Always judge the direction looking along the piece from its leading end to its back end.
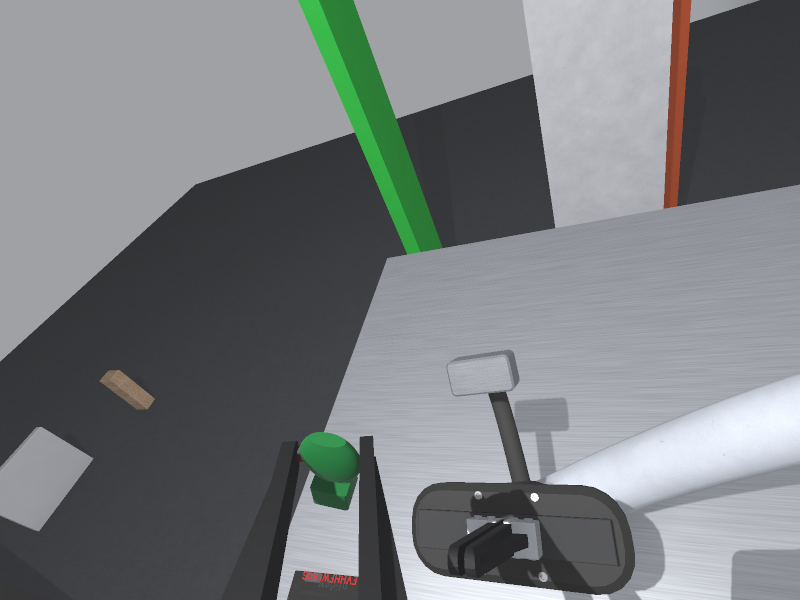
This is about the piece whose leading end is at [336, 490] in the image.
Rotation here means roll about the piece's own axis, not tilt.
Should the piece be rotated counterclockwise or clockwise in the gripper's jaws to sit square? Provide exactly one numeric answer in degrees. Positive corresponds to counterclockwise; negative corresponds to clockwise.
-16.7

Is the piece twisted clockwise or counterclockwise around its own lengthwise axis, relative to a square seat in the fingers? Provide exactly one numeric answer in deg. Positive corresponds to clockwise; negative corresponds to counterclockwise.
-16.7
